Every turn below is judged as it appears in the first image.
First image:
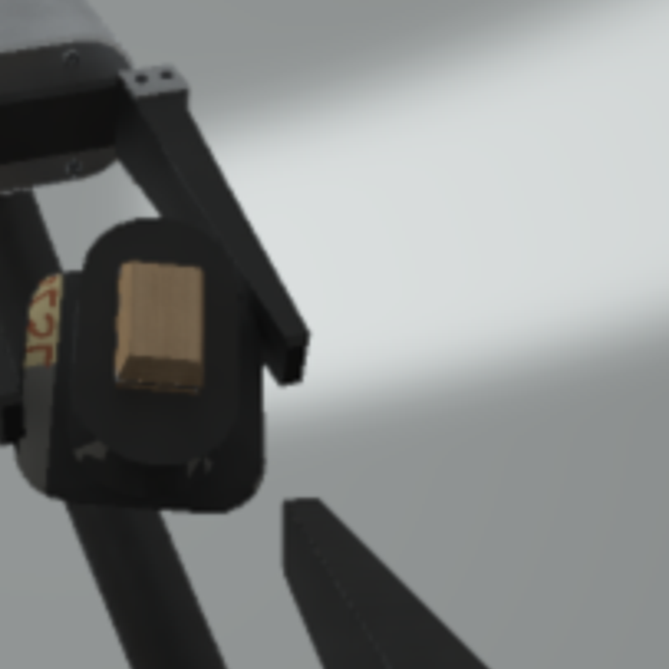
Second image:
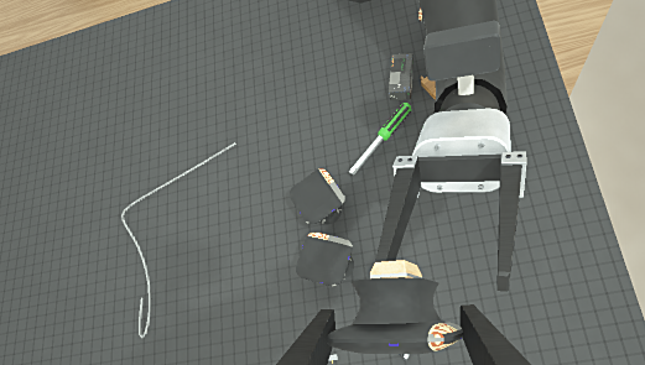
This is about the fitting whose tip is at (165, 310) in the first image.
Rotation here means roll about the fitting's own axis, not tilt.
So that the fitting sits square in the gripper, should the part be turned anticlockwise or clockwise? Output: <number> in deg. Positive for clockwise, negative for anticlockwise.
-18

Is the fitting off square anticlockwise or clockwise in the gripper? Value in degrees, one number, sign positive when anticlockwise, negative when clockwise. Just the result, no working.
-18
